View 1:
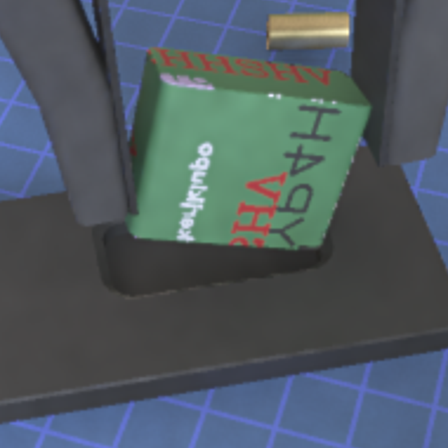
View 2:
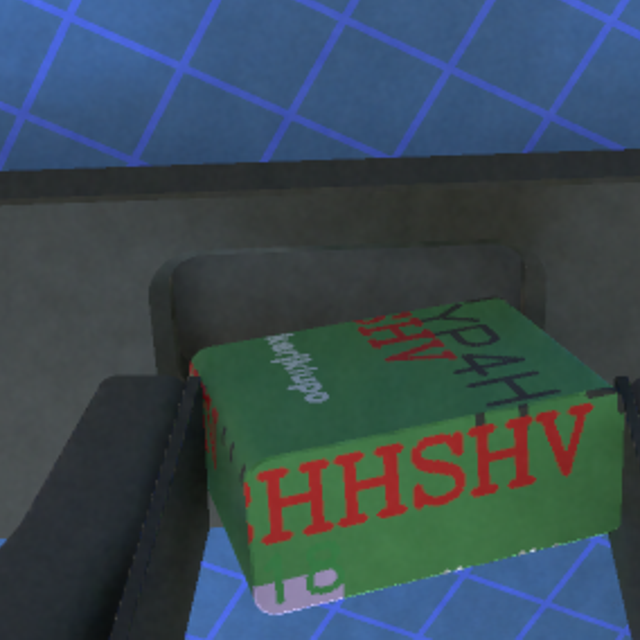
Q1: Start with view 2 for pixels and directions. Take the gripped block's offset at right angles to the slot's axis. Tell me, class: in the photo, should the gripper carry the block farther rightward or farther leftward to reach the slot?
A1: It should carry it farther leftward.

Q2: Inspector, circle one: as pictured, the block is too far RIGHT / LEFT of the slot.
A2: Right

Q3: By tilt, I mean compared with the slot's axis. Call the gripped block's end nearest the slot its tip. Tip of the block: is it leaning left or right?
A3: Left.

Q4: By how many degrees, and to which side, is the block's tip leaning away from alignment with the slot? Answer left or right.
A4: 16 degrees, left

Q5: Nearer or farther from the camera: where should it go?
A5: nearer

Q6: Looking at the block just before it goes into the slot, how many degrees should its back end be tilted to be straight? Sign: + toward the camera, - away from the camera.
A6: -15°

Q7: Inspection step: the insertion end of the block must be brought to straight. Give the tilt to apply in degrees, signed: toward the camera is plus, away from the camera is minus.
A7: 15°

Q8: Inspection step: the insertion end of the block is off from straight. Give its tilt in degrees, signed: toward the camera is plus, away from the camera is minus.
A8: -15°
